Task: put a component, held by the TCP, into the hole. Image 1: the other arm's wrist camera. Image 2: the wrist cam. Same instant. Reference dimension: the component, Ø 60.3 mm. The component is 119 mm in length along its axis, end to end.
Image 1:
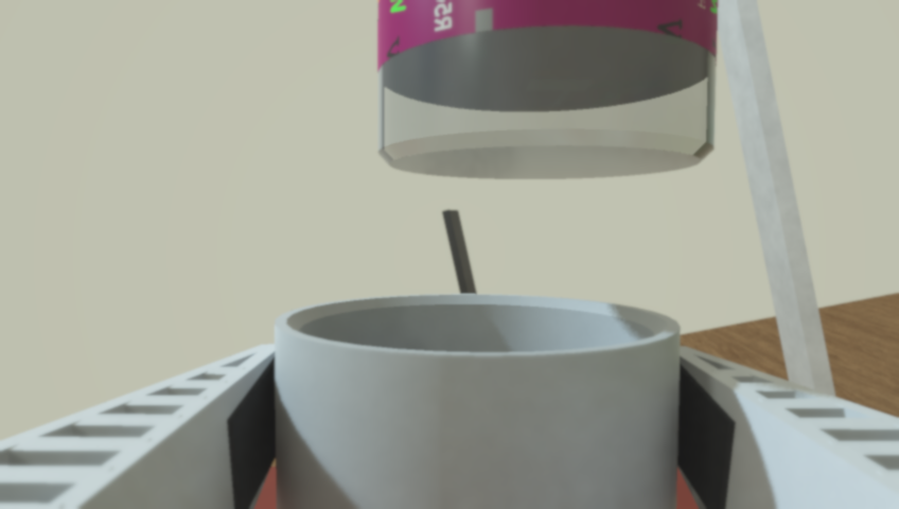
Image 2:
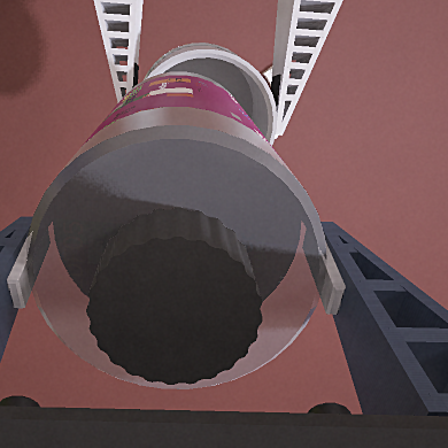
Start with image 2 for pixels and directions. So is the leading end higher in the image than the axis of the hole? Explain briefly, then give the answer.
Leading end at (178, 143), hole at (203, 125)
Gap along the axis ≈ 27.6 mm
Pushed straight in, it lands at (178, 129)
Its miss has a component of 4.3 px toward the bottom of the picture
Scale that way ≈ 2.02 px/mm
Offset = 4.3 / 2.02 = 2.1 mm
Answer: No

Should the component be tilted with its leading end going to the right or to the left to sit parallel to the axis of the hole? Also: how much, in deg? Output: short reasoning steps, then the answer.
Leading end at (178, 143)
50 mm back along its center line: (177, 181)
If it were straight, that would be at (177, 180)
The difference has a component of 0.3 px to the left
At about 3.12 px/mm, that's 0.3 / 3.12 = 0.1 mm
Its rear end leans asin(0.1 / 50) = 0° that way
Answer: 0°

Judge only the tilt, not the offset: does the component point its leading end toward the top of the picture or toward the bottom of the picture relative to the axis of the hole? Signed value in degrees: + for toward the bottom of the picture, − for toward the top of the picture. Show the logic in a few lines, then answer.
Leading end at (178, 143)
50 mm back along its center line: (177, 181)
If it were straight, that would be at (177, 180)
The difference has a component of 0.8 px toward the bottom of the picture
At about 2.94 px/mm, that's 0.8 / 2.94 = 0.3 mm
Its rear end leans asin(0.3 / 50) = 0° that way
Answer: 0
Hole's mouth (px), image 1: (474, 315)
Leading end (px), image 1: (539, 166)
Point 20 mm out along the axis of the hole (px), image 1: (475, 206)
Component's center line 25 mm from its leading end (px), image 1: (540, 31)
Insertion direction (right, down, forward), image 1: [0.00, 1.00, 0.04]
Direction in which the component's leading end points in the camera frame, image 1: [-0.01, 1.00, 0.04]
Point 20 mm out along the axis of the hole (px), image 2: (206, 134)
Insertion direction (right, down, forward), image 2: [0.02, -0.33, 0.94]
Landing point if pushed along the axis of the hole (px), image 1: (537, 312)

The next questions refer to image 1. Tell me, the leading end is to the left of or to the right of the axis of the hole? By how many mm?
Right, 11.8 mm

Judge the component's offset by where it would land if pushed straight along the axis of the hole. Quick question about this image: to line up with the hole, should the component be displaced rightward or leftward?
It should be displaced leftward.
